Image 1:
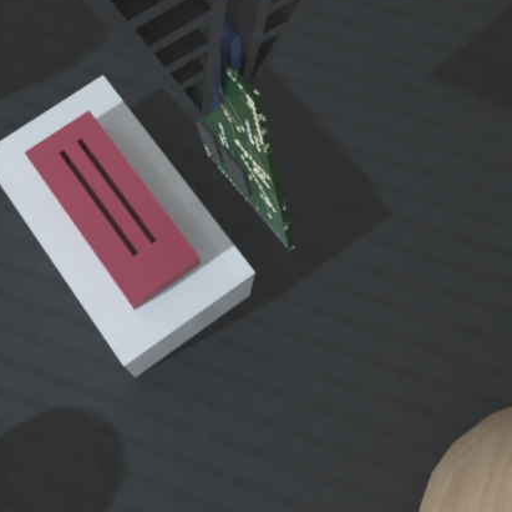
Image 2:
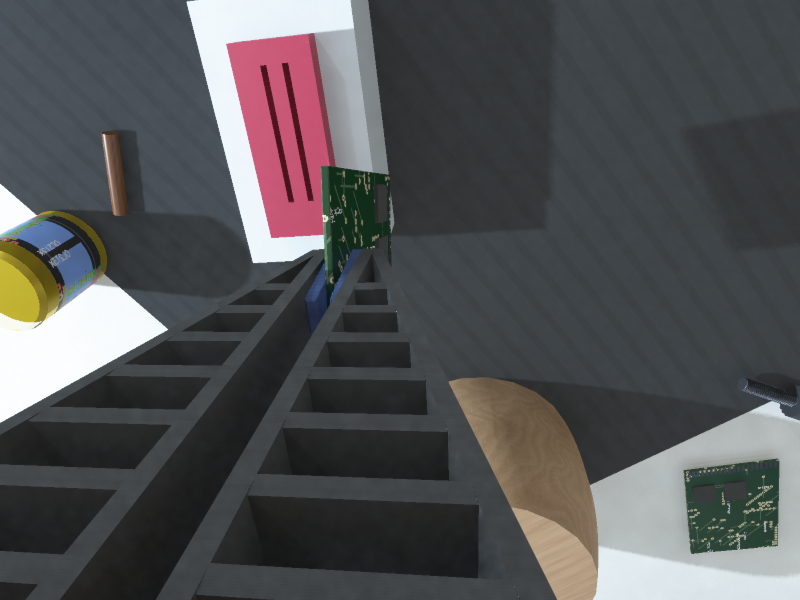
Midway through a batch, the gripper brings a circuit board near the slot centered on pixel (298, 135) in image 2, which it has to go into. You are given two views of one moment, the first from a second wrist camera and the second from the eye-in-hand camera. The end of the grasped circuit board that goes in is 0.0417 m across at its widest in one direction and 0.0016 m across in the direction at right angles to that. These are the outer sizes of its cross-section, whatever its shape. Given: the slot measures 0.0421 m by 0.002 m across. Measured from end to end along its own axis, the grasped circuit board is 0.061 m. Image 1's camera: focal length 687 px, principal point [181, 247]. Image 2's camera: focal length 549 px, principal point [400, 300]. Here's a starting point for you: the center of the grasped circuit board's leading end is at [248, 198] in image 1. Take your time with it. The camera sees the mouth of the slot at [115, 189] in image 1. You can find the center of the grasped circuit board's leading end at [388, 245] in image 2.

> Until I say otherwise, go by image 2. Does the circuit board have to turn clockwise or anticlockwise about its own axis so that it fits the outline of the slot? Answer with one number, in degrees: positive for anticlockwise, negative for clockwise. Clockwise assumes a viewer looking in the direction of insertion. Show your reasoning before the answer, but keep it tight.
Across its leading end, its midline runs from [387, 175] to [390, 311]
Matched to the slot, that would run from [383, 175] to [393, 311]
So it's rolled about 3° clockwise
So: 3

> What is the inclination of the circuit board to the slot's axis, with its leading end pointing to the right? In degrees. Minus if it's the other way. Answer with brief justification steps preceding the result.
Leading end at [388, 245]
50 mm back along its center line: [344, 267]
If it were straight, that would be at [361, 332]
The difference has a component of 16.1 px to the left
At about 4.49 px/mm, that's 16.1 / 4.49 = 3.6 mm
Its tail end leans asin(3.6 / 50) = 4° that way, so its leading end points to the right
So: 4

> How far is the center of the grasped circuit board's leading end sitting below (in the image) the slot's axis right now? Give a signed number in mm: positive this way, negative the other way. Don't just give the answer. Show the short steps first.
Leading end at [388, 245], slot at [298, 135]
Gap along the axis ≈ 17.0 mm
Pushed straight in, it lands at [394, 225]
Its miss has a component of 86.3 px toward the bottom of the picture
Scale that way ≈ 3.06 px/mm
Offset = 86.3 / 3.06 = 28.2 mm
So: 28.2

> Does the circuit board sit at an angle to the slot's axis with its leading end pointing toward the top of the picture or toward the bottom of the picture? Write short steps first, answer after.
Leading end at [388, 245]
50 mm back along its center line: [344, 267]
If it were straight, that would be at [361, 332]
The difference has a component of 58.9 px toward the top of the picture
At about 3.98 px/mm, that's 58.9 / 3.98 = 14.8 mm
Its tail end leans asin(14.8 / 50) = 17° that way, so its leading end points toward the bottom of the picture
So: down

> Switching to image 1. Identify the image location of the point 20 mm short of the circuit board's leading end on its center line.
[235, 156]

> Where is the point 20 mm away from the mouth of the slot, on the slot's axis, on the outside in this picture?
[106, 163]

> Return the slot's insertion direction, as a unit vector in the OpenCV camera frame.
[0.04, 0.28, 0.96]

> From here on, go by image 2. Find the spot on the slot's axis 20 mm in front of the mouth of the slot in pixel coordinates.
[279, 151]

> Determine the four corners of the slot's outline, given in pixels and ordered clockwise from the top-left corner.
[281, 63], [288, 62], [313, 200], [308, 201]

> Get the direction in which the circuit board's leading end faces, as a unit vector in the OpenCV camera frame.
[0.17, -0.19, 0.97]

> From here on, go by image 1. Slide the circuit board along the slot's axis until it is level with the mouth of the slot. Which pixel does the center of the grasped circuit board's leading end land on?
[245, 218]

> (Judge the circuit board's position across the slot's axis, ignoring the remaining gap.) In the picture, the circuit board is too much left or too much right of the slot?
Too much right
